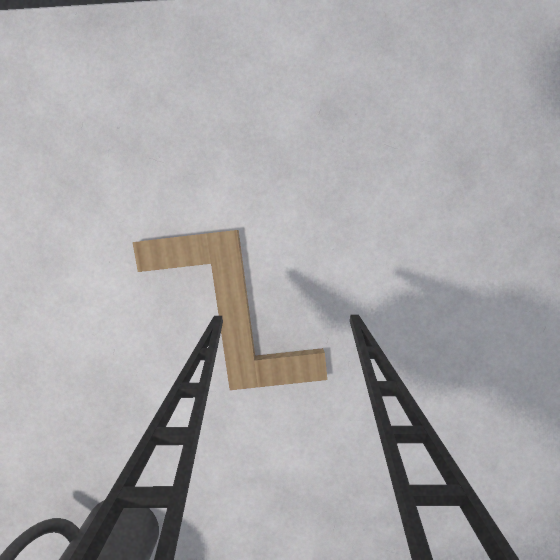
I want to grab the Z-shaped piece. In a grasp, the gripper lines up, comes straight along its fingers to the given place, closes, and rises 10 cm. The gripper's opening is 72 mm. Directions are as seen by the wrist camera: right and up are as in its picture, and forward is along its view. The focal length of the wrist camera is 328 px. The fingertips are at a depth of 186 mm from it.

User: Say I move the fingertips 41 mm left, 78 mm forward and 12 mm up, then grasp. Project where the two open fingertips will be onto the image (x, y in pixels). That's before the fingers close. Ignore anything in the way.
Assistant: [189, 292] and [278, 292]

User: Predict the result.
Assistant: It's held firmly, and lifts cleanly.
